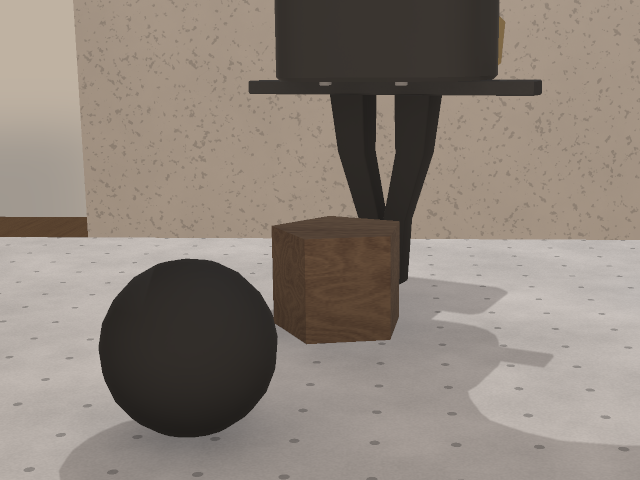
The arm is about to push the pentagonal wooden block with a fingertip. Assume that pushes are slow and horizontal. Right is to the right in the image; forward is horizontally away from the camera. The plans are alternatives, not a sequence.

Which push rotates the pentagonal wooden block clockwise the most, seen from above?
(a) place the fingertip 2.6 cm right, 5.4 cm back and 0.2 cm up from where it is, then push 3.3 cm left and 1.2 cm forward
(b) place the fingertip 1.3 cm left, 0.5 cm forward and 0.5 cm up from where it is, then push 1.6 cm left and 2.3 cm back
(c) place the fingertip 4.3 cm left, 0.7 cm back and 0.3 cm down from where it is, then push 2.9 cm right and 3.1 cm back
(c)

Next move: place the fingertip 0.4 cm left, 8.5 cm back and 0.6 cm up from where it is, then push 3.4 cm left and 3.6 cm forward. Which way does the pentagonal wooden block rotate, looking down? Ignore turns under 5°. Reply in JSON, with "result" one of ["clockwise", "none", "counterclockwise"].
{"result": "clockwise"}

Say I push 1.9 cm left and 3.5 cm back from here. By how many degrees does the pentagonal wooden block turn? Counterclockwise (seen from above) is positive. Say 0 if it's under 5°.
0

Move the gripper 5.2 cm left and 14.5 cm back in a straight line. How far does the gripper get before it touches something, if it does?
About 1.6 cm

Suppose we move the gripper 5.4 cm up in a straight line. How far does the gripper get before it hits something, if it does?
All the way

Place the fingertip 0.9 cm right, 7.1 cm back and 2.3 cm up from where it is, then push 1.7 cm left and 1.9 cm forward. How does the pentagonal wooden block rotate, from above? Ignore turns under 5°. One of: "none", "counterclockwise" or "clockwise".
none

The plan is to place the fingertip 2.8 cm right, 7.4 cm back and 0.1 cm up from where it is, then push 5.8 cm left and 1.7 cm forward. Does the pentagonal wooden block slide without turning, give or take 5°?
No

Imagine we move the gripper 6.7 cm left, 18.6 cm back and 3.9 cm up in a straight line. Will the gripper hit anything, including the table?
Yes

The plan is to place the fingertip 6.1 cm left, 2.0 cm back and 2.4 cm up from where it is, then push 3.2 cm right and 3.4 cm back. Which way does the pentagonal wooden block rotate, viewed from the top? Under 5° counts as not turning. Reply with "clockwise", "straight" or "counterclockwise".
counterclockwise

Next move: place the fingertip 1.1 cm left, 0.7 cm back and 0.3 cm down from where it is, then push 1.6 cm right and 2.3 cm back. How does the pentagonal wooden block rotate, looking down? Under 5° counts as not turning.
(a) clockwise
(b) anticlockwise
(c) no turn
a

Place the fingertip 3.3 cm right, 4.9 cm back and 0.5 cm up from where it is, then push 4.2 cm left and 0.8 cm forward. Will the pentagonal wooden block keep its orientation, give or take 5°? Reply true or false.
true
